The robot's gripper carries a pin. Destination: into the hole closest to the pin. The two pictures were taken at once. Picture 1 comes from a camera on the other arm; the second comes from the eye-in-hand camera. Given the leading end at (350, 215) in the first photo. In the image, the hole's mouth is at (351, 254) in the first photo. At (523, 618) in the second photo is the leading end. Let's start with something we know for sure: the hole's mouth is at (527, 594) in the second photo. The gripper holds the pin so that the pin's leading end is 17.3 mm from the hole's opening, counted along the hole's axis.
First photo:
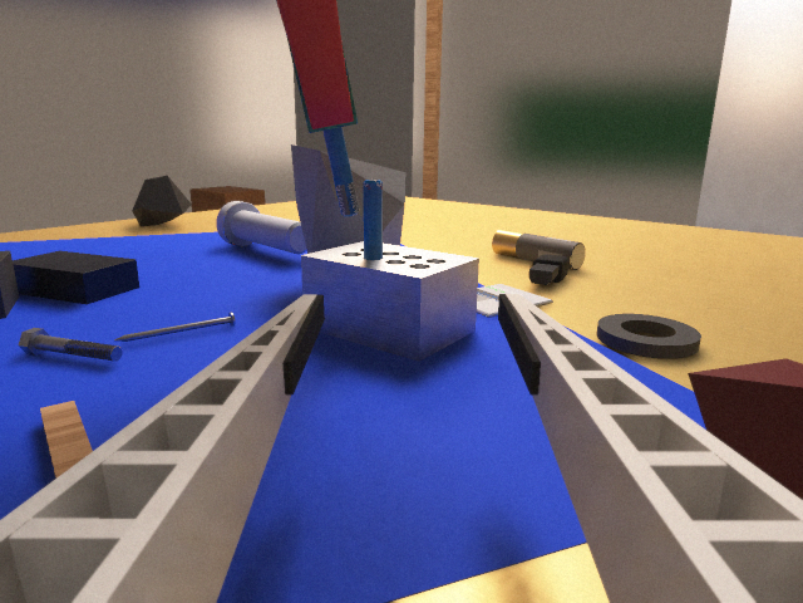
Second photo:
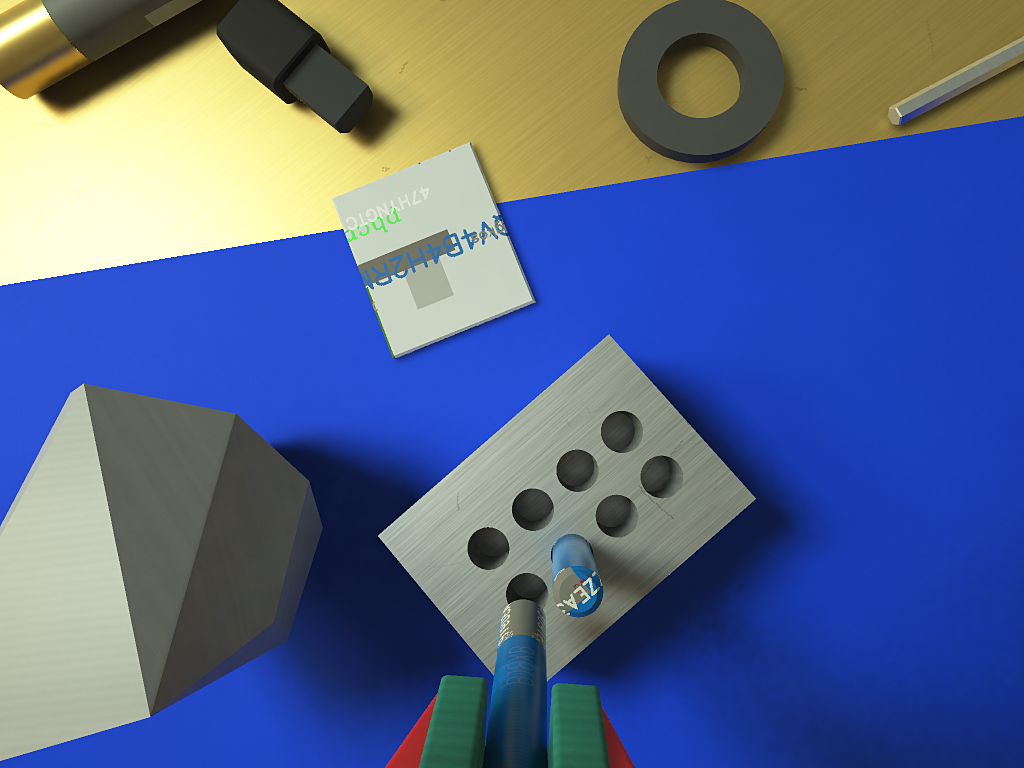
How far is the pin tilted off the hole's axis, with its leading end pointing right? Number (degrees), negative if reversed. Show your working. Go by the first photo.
Leading end at (350, 215)
30 mm back along its center line: (335, 144)
If it were straight, that would be at (349, 142)
The difference has a component of 14.2 px left
At about 2.42 px/mm, that's 14.2 / 2.42 = 5.9 mm
Its back end leans asin(5.9 / 30) = 11° that way, so its leading end points right
Final answer: 11
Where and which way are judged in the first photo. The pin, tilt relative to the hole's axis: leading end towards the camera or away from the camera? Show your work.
If it were straight, the pin would be seen about 82° from end-on
It's seen about 80° from end-on
Its back end leans 82 - 80 = 2° towards the camera, so its leading end points away from the camera
Final answer: away
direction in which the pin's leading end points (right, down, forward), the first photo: [0.18, 0.92, 0.34]
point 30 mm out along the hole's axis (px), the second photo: (520, 638)
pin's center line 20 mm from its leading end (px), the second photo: (520, 679)
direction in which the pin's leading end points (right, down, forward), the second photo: [0.04, -0.13, 0.99]
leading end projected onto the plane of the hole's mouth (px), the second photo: (527, 595)
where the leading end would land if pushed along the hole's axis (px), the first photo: (351, 254)
